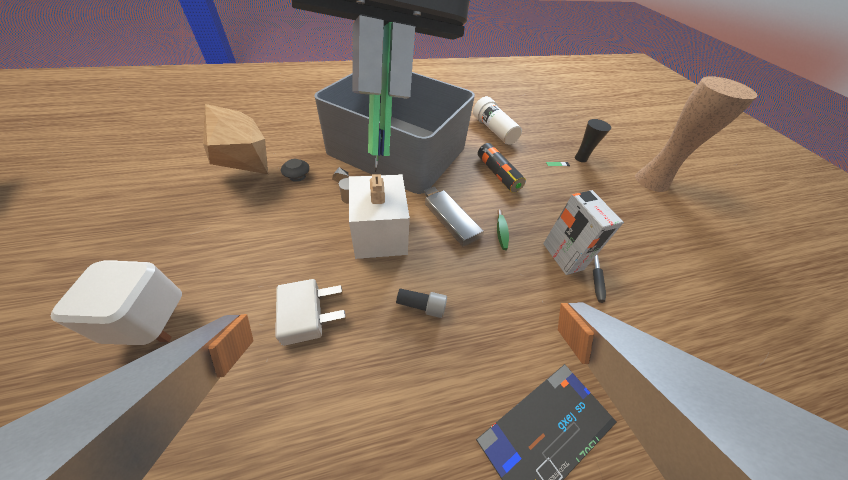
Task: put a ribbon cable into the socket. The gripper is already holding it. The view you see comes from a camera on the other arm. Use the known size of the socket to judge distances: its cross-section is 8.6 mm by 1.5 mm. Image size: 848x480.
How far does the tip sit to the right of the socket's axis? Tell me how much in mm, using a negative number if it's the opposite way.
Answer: -1
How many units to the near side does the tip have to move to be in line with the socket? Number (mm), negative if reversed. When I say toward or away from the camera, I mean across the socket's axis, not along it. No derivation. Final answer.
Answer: 2
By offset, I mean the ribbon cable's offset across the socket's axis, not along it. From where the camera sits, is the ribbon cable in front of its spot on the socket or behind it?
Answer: behind
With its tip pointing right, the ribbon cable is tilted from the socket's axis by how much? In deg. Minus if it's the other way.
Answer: -10.3
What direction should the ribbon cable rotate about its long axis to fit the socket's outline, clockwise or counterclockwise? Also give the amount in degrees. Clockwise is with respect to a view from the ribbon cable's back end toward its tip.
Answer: Hard to tell from this view: somewhere between 22.0 degrees clockwise and 14.0 degrees counterclockwise. A closer look or another angle would help.
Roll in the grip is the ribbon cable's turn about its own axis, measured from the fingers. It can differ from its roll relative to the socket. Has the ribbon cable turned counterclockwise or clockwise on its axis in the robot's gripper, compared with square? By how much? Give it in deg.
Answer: Can't tell exactly from this view: probably between 36.0 degrees clockwise and 0.0 degrees. I'd look again from closer, or from another side.
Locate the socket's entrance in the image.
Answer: (376,180)
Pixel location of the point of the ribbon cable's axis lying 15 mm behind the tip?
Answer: (377,152)
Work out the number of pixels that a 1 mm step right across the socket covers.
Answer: 1.3
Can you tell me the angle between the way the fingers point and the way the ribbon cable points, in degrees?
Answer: 27.1
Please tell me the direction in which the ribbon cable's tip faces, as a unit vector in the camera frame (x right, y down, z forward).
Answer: [-0.25, 0.63, 0.73]
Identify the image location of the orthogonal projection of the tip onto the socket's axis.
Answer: (376,170)
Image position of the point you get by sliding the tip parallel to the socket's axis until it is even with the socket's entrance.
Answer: (375,178)
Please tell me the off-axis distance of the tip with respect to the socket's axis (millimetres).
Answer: 2
